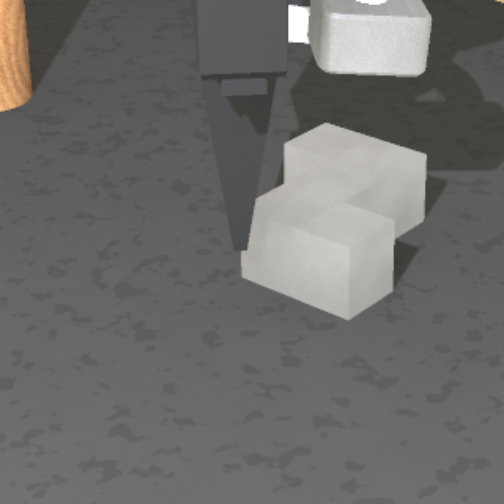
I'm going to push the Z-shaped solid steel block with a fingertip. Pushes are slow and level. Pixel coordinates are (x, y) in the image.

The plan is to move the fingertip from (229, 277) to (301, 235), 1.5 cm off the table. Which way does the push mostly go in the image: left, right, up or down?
right

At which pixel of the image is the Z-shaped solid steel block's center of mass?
(336, 214)

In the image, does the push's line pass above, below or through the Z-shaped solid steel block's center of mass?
Through it

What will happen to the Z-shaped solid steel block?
It slides along with almost no turn.
